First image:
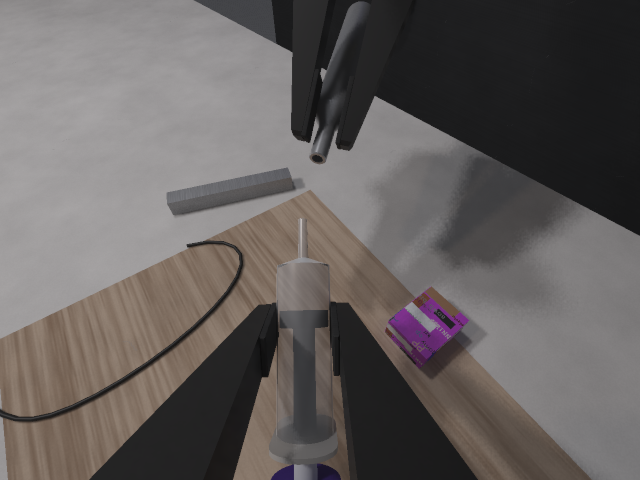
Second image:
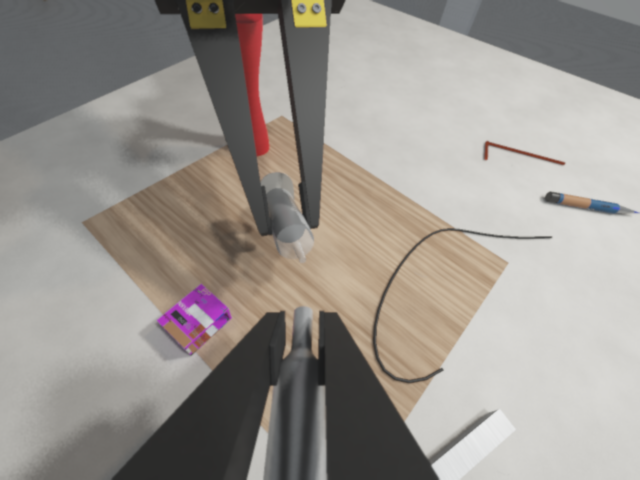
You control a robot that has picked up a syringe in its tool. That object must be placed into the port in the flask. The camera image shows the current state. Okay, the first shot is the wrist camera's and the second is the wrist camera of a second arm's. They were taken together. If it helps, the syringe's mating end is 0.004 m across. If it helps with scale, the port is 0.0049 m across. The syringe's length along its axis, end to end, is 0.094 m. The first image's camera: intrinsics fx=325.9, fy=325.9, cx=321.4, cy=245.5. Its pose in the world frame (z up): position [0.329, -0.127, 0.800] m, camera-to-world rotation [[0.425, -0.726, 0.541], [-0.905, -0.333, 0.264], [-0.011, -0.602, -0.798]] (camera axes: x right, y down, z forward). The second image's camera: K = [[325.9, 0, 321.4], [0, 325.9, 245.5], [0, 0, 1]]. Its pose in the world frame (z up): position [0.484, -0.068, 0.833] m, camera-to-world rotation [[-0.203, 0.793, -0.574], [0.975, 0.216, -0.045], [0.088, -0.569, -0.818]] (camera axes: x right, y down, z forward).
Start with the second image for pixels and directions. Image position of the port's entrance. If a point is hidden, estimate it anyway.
[303, 311]
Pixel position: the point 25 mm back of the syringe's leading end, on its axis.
[292, 236]
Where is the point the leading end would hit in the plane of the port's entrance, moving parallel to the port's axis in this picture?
[299, 312]
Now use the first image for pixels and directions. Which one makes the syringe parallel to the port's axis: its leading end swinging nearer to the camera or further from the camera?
further
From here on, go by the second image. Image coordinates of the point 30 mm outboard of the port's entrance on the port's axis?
[306, 258]
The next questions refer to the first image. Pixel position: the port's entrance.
[317, 159]
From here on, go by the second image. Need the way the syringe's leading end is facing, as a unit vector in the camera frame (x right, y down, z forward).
[0.26, 0.46, -0.85]
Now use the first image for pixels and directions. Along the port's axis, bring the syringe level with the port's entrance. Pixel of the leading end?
[320, 160]
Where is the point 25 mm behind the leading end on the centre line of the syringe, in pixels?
[303, 282]
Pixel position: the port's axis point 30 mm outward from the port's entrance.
[298, 218]
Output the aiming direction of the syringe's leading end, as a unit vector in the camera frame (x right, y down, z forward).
[-0.02, -0.98, 0.18]
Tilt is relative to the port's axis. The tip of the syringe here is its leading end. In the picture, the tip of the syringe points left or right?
left
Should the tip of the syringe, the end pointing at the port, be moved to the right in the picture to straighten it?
Yes
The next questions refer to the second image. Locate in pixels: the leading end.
[302, 260]
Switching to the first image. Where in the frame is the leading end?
[302, 219]
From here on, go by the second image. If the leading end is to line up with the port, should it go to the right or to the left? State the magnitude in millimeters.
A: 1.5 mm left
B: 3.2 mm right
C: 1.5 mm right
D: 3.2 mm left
C
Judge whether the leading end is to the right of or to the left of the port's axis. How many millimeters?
1.5 mm left
